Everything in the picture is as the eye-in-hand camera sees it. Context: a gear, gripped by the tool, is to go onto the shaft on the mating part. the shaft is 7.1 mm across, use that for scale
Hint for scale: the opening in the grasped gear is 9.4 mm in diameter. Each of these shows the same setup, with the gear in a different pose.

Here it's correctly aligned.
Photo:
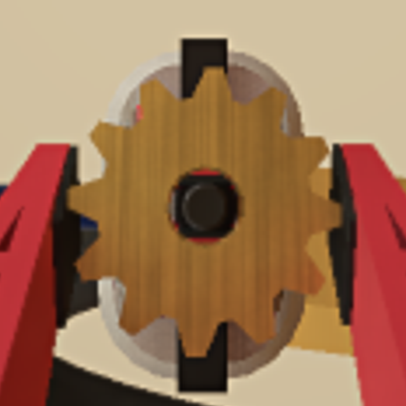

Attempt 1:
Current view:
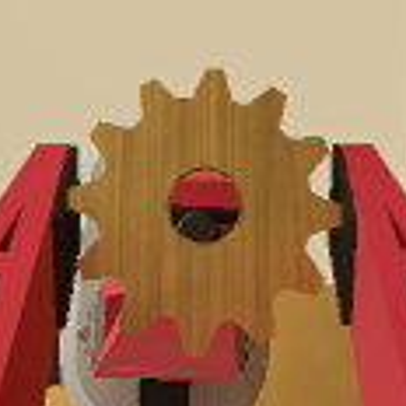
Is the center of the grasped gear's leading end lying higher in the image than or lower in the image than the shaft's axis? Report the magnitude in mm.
1.6 mm higher

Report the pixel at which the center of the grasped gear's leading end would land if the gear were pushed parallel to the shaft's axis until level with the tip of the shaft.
(194, 223)

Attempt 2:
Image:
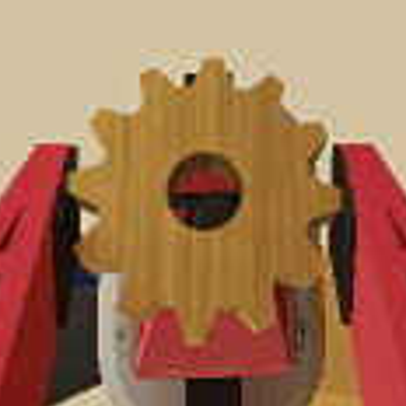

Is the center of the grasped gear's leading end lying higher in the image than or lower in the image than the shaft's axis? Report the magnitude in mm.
2.0 mm higher

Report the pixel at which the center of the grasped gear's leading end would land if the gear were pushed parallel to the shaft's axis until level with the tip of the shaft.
(206, 208)

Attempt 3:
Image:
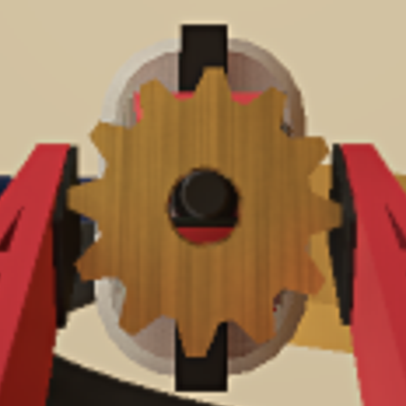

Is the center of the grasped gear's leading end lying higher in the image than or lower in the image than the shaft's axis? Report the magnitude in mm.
1.8 mm lower

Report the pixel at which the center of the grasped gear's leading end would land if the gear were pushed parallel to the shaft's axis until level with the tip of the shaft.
(205, 206)

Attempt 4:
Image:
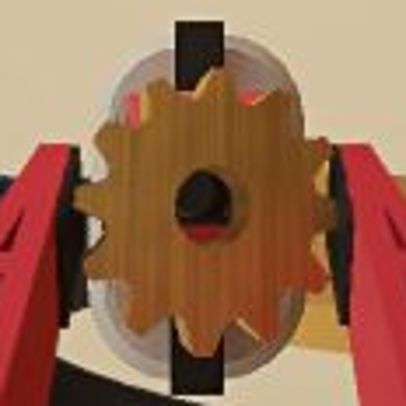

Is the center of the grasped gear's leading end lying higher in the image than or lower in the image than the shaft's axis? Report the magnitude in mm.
2.1 mm lower

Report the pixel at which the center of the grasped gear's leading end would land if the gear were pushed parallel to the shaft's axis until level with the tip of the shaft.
(199, 206)
